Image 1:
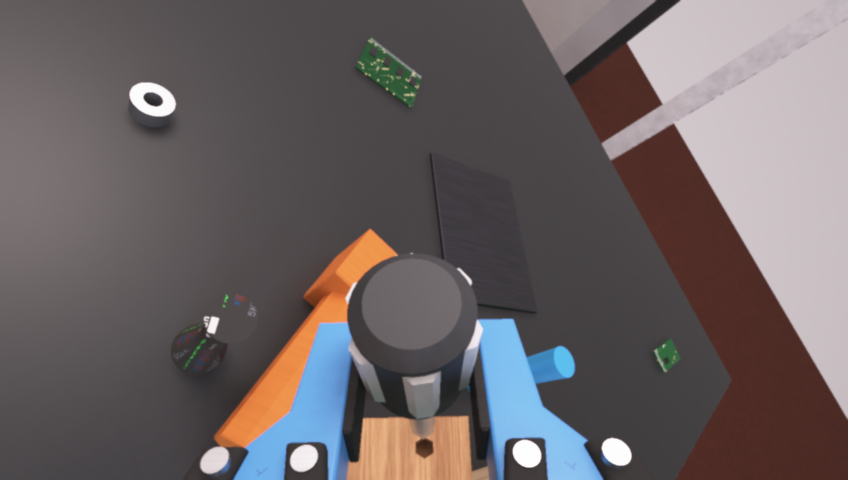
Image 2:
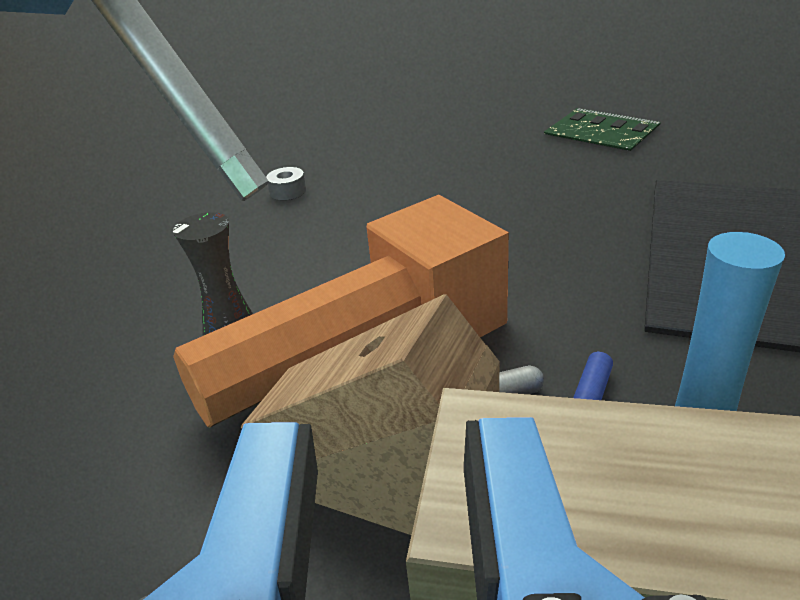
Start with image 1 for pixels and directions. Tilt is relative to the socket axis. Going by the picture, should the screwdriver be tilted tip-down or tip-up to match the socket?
tip-up
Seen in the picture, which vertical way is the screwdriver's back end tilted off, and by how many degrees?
Up, 5°
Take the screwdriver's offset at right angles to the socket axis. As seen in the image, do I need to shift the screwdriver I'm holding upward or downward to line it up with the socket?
downward
